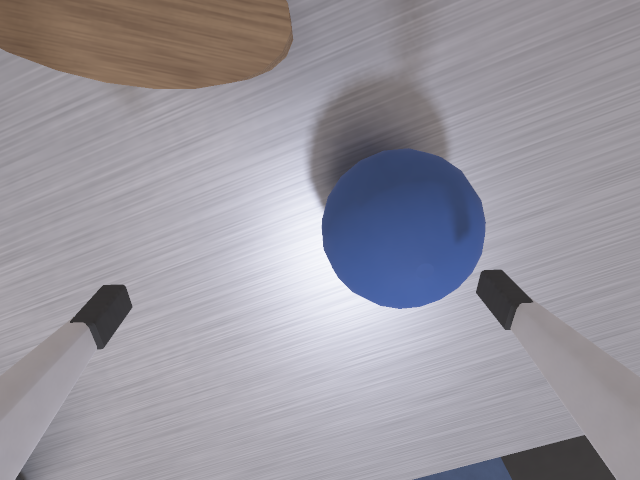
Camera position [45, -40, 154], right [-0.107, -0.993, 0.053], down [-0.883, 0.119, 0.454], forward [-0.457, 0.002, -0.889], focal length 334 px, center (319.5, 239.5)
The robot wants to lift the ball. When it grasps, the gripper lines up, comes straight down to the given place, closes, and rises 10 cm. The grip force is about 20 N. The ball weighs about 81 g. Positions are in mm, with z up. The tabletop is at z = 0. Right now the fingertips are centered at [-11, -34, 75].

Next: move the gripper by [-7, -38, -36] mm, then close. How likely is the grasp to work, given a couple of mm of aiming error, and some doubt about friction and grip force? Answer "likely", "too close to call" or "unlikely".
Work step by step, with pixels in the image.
Open fingertips: [276, 242] and [527, 234]
Their height above the table: 40 mm
Way in: clear.
The fingers overlap it by 24 mm from their tips.
Width at the pads: 60 mm
Once gripped, the pads press on it about 10° from head-on.
Weight: about 81 g
Center of mass: [399, 229], 0 mm horizontally from the middle of where it's gripped
The pads can hold that.
Answer: likely

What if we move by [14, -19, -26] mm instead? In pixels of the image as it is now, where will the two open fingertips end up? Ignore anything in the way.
[208, 206] and [502, 197]

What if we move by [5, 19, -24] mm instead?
[100, 248] and [392, 238]
